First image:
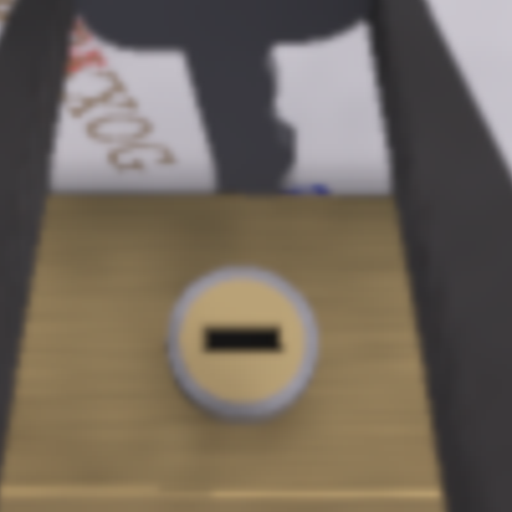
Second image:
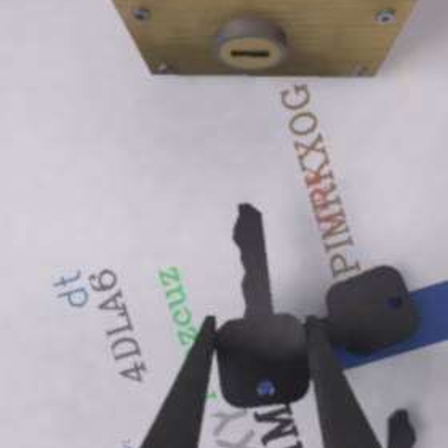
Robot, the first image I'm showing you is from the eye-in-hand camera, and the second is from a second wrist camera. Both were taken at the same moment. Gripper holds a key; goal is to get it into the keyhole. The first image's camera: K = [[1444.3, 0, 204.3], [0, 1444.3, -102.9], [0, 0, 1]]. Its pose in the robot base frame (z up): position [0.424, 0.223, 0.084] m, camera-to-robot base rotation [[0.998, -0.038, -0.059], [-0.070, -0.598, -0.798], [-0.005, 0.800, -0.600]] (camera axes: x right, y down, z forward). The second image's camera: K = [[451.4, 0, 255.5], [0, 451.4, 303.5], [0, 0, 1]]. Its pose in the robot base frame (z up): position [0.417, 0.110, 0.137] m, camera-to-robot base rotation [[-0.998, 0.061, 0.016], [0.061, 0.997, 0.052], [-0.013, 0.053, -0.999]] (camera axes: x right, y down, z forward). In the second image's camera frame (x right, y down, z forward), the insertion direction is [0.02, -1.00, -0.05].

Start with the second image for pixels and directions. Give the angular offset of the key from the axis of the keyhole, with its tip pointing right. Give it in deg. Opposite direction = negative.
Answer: -8

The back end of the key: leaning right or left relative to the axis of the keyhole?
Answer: right

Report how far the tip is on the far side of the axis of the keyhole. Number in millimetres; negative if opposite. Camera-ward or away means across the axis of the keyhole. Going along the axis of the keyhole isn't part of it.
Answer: 2.8

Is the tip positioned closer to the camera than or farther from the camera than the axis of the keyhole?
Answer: farther
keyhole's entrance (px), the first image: [242, 339]
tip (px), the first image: [265, 184]
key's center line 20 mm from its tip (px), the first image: [243, 84]
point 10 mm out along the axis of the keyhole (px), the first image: [245, 308]
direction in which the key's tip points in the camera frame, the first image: [0.13, 0.60, 0.79]
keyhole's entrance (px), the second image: [250, 53]
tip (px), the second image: [243, 203]
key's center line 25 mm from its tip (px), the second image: [255, 300]
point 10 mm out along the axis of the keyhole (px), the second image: [249, 95]
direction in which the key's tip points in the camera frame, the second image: [-0.12, -0.99, -0.06]
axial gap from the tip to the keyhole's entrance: 36.0 mm
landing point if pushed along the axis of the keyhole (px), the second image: [245, 59]
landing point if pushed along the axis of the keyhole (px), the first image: [252, 317]
